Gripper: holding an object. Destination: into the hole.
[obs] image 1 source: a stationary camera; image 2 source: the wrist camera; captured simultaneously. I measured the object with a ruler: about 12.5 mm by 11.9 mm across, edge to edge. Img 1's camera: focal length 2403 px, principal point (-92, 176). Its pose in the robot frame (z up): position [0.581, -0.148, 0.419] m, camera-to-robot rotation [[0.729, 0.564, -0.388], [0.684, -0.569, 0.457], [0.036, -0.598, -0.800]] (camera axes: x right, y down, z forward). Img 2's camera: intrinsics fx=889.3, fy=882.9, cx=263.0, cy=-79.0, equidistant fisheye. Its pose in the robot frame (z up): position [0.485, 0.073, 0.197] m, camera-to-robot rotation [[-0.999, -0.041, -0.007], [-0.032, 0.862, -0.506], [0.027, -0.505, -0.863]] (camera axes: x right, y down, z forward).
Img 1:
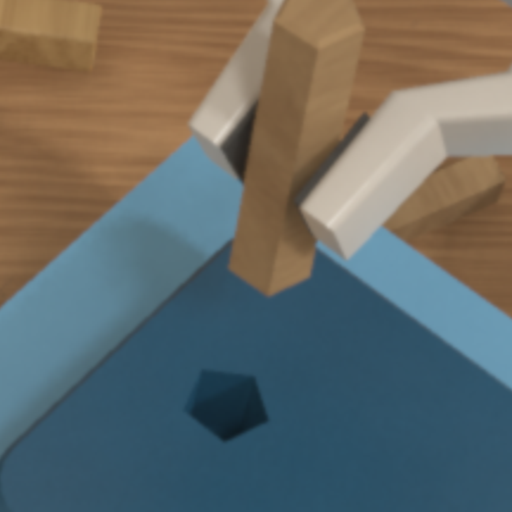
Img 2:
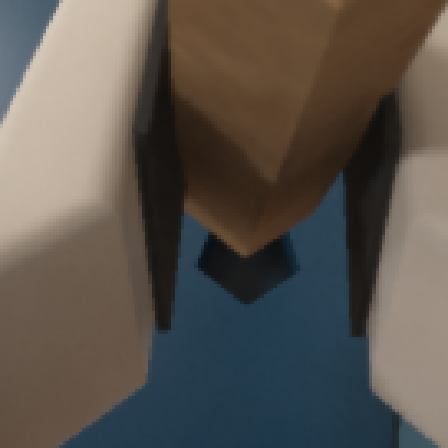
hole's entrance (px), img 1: (226, 403)
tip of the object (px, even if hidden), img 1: (268, 265)
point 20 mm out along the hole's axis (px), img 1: (244, 339)
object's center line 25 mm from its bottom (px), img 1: (289, 164)
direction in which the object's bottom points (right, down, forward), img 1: [0.00, 0.63, 0.78]
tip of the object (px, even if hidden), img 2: (247, 192)
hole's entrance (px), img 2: (248, 252)
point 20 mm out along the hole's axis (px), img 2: (250, 227)
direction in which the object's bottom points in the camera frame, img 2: [-0.07, 0.50, 0.86]
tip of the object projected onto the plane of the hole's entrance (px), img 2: (244, 255)
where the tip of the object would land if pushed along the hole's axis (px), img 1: (230, 403)
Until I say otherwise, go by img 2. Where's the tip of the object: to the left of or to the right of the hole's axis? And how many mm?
0.6 mm left
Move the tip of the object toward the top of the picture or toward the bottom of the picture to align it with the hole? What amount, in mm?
0.4 mm up
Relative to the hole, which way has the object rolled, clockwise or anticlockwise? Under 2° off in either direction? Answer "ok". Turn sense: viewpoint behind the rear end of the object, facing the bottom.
ok
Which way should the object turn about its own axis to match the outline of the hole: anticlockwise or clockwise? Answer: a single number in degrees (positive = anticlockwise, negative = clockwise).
0.0
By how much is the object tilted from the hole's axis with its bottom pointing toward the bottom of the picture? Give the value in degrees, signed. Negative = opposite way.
-0.3
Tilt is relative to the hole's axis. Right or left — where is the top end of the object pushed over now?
It is pushed over to the right.
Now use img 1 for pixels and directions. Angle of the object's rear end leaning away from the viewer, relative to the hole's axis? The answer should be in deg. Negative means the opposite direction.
1.4
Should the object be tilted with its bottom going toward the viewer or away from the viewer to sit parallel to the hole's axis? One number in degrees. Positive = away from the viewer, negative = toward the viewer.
1.4
